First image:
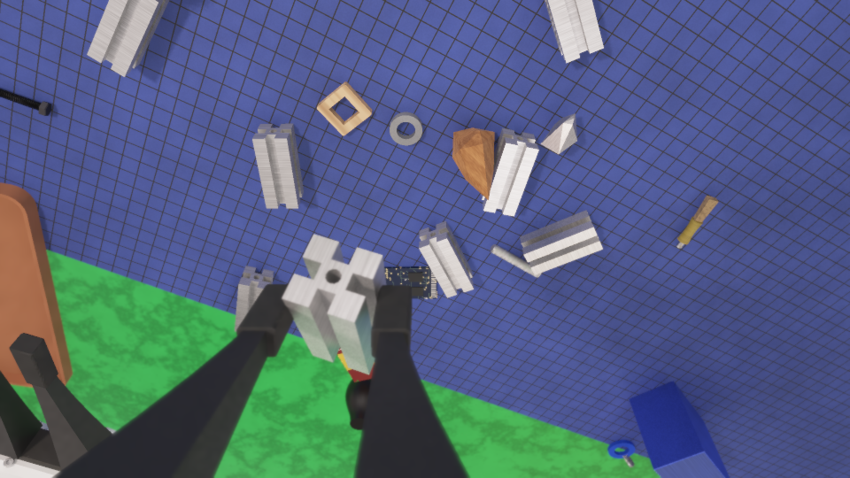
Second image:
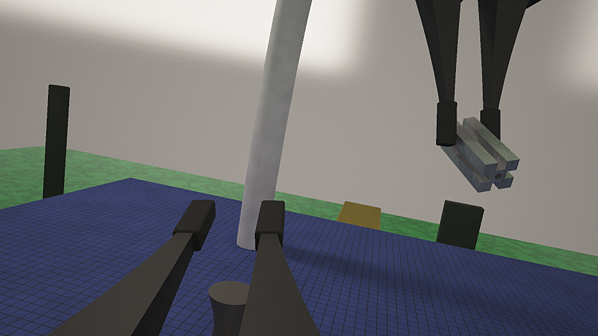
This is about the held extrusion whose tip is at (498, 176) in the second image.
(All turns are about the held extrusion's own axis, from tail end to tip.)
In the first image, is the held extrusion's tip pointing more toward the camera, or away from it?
Away
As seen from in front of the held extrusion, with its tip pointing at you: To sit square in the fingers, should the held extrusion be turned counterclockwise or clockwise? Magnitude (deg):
Clockwise, 18°
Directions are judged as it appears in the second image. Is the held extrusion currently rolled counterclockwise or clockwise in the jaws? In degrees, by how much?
Counterclockwise, 18°
